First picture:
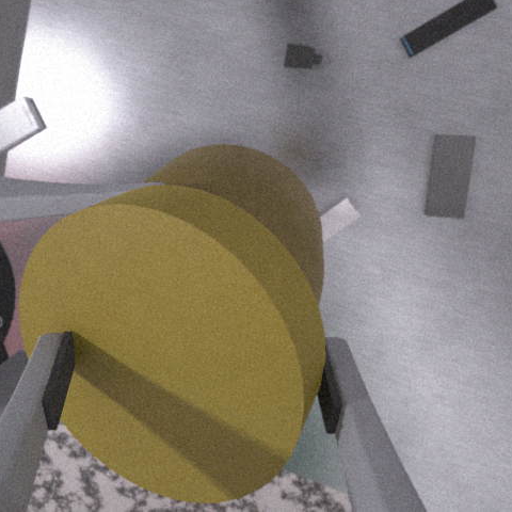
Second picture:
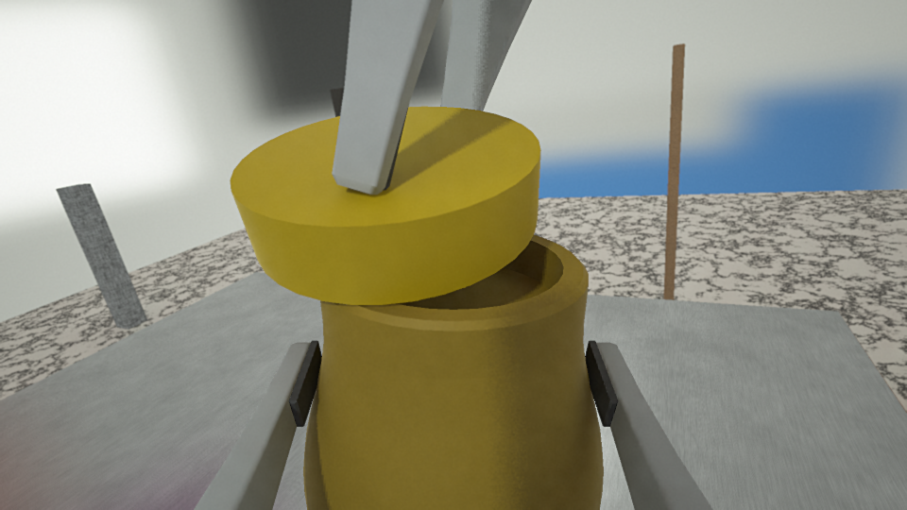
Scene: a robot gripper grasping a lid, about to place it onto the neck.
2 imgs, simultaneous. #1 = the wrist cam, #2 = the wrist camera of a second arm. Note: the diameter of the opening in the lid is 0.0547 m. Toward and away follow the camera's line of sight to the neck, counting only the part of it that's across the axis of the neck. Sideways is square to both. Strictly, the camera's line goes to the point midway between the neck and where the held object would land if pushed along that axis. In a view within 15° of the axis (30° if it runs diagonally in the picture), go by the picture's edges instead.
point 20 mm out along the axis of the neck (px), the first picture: x=144, y=416
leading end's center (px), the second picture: x=399, y=216
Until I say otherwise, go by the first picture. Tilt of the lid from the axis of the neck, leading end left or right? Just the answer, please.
right
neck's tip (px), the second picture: x=453, y=259
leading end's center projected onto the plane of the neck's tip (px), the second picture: x=400, y=248
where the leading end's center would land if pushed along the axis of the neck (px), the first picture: x=190, y=307
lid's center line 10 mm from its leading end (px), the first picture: x=156, y=349
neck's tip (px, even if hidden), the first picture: x=171, y=355
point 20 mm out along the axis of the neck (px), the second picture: x=453, y=159
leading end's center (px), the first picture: x=182, y=324
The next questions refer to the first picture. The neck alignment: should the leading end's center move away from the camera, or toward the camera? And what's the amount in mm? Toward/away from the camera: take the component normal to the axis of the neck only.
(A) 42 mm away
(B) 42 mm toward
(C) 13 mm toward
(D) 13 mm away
D
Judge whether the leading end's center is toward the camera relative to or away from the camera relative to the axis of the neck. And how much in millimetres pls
13 mm toward
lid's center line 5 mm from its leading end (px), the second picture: x=395, y=195
